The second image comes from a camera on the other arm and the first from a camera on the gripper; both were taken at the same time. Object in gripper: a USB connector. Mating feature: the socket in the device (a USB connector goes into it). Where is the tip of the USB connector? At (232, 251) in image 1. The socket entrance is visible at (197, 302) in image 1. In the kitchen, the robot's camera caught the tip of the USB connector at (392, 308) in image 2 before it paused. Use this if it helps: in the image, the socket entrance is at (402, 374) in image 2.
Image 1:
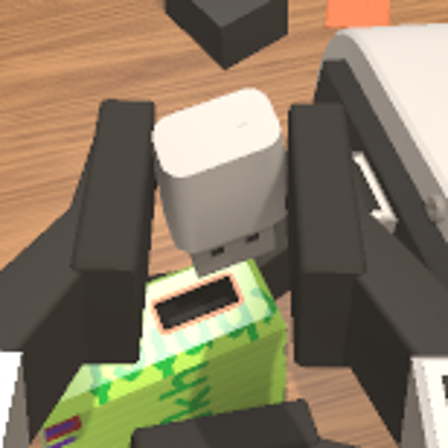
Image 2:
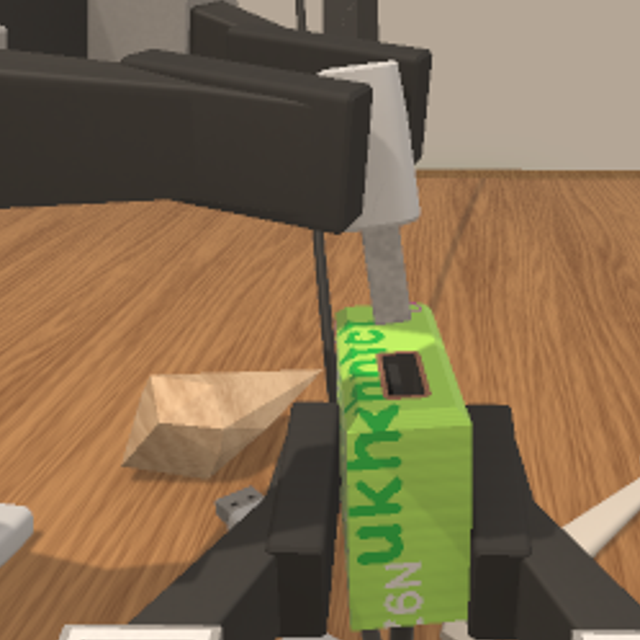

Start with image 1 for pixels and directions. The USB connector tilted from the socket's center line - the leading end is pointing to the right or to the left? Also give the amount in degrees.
right, 3°
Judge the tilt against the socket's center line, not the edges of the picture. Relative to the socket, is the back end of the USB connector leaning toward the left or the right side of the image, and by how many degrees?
Toward the left side, 3 degrees
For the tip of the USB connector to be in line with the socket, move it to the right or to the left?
left
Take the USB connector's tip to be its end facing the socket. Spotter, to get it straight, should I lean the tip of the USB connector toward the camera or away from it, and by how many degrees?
Toward the camera, 8°
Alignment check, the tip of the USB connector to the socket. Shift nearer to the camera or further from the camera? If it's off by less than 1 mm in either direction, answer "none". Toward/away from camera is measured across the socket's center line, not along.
none
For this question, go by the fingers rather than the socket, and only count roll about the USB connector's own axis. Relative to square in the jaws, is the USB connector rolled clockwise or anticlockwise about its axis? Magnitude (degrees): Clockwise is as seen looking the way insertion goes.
anticlockwise, 20°
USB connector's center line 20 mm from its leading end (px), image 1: (222, 175)
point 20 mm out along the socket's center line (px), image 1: (192, 215)
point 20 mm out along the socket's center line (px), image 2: (401, 230)
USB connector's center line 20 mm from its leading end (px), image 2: (369, 151)
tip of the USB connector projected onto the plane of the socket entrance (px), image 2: (392, 393)
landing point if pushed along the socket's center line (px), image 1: (233, 299)
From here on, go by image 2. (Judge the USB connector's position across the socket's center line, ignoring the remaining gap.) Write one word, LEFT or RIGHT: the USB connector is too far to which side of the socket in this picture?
LEFT
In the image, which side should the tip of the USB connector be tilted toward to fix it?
Left
